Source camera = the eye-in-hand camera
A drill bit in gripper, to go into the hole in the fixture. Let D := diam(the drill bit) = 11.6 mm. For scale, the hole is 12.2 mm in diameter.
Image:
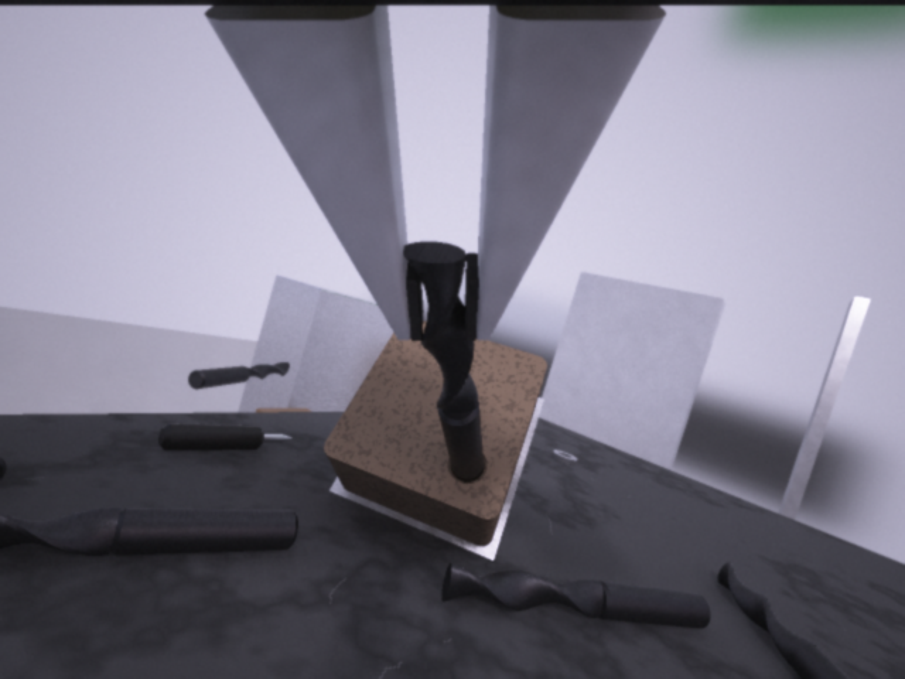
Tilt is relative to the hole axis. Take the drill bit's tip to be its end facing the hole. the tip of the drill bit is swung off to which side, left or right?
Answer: right

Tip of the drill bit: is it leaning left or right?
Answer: Right.

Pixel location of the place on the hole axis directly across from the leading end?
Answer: [467, 463]

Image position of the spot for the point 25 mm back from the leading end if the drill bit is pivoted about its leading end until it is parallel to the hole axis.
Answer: [469, 431]

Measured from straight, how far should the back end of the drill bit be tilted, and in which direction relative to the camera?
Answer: 3.9°, away from the camera

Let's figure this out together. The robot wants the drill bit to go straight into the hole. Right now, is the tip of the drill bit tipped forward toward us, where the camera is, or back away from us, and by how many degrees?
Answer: Back away from us, 3.9 degrees.

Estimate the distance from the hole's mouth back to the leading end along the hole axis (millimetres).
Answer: 0.6

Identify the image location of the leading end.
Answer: [467, 463]

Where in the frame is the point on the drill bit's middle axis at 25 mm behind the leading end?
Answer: [463, 435]

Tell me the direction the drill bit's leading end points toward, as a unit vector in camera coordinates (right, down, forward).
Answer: [0.08, 0.57, 0.82]

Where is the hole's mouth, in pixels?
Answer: [467, 464]

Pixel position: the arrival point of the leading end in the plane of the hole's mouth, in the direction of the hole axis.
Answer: [467, 464]

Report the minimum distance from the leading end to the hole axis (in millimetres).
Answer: 0.1
